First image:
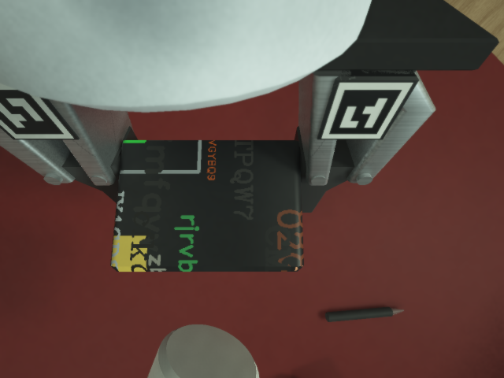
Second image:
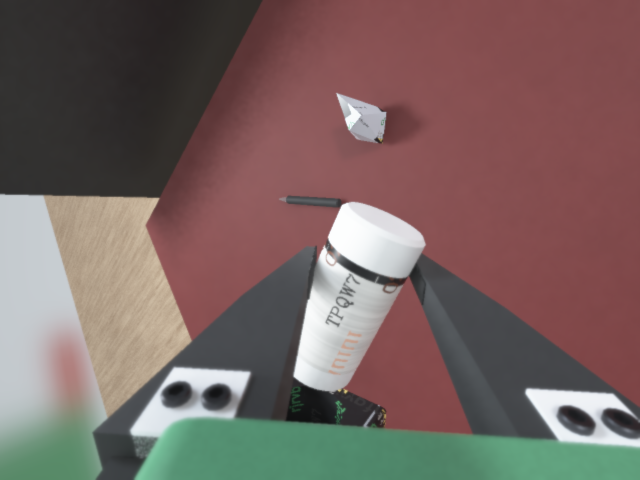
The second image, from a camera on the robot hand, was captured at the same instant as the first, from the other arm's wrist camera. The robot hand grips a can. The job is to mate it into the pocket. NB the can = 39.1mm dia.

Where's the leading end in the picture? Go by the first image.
(212, 354)
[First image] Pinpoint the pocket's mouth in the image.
(231, 261)
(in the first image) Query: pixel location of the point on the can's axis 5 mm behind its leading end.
(207, 367)
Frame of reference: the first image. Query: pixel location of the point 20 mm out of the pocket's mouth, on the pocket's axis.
(230, 314)
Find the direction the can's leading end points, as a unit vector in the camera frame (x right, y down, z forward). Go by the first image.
[0.36, -0.93, 0.05]
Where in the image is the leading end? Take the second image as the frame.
(314, 361)
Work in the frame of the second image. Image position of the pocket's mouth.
(305, 410)
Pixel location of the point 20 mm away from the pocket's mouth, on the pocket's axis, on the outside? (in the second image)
(306, 378)
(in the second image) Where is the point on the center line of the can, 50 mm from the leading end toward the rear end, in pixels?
(354, 281)
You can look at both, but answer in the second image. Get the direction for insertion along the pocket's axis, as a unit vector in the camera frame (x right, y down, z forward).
[-0.02, 0.97, 0.24]
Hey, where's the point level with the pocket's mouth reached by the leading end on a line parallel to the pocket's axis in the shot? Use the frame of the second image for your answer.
(313, 416)
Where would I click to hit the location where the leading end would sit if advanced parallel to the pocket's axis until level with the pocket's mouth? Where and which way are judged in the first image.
(215, 261)
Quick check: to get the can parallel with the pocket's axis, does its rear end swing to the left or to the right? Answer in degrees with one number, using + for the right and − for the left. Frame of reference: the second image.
-21
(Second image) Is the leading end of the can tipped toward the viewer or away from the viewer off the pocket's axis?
away
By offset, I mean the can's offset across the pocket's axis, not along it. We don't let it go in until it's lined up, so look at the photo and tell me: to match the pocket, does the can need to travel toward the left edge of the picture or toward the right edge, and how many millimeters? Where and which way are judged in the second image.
Toward the left edge, 4.3 mm
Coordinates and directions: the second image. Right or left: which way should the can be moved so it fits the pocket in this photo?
left
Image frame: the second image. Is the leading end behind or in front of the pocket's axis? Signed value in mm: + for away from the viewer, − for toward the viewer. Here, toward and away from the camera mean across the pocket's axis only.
-4.7
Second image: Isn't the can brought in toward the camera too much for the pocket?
Yes
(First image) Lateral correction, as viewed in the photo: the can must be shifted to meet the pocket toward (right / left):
Right
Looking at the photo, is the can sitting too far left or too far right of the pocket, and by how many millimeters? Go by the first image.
Too far left, 6.4 mm
